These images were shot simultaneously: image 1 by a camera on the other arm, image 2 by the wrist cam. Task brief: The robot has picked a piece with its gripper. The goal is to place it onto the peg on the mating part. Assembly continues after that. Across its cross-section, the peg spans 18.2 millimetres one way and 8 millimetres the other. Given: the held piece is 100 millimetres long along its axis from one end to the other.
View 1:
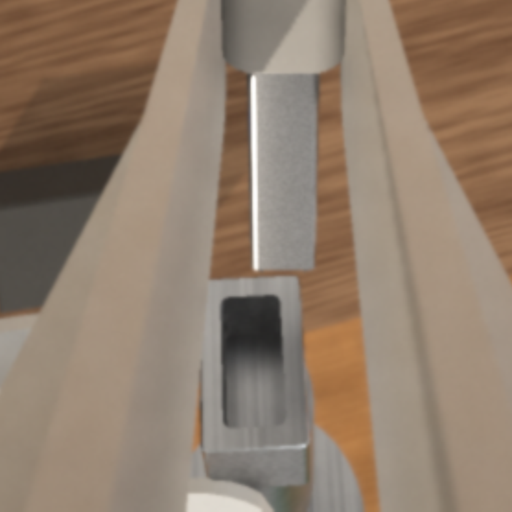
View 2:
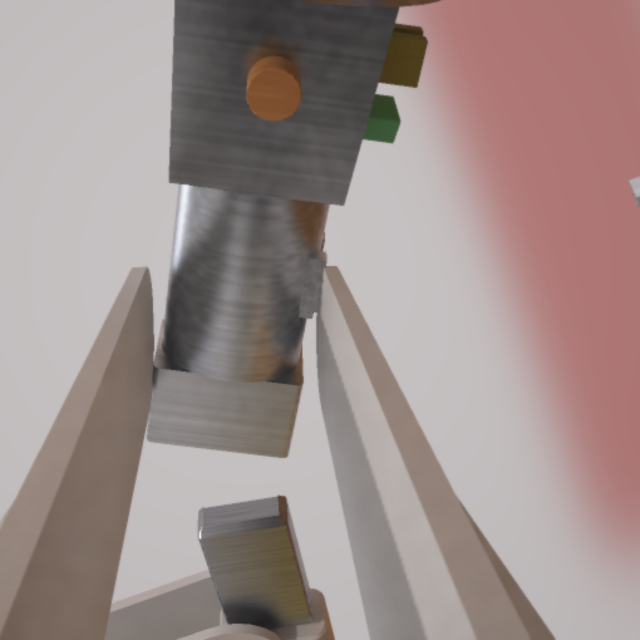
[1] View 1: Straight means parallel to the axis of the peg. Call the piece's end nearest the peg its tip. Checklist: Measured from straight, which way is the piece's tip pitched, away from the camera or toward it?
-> The tip is pitched 19.2° toward the camera.

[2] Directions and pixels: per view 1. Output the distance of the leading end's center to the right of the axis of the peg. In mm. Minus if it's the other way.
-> -4

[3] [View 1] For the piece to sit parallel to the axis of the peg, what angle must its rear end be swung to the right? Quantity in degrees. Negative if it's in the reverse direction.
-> -1.4

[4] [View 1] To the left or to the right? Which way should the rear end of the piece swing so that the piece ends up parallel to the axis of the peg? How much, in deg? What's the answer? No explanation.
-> 1.4 degrees left

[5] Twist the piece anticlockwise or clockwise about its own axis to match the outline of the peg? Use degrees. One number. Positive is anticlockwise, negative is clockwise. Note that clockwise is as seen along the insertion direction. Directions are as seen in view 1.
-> 2.5

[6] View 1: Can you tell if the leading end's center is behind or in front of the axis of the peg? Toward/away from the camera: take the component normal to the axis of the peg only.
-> behind

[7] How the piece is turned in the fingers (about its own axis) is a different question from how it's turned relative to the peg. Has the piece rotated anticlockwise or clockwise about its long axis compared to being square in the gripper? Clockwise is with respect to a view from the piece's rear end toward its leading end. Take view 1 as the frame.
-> clockwise
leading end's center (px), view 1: [252, 359]
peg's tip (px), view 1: [283, 225]
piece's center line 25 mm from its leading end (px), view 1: [258, 421]
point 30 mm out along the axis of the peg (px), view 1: [283, 383]
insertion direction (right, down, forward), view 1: [0.00, -0.84, -0.55]
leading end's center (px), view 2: [219, 423]
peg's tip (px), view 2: [240, 511]
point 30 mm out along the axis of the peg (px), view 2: [206, 397]
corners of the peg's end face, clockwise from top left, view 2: [201, 506], [280, 494], [281, 516], [200, 529]
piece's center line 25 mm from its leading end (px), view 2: [237, 308]
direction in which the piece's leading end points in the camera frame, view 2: [-0.13, 0.85, 0.51]
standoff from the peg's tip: 27 mm
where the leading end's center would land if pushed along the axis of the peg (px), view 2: [249, 526]
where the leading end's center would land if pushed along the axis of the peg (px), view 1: [249, 216]
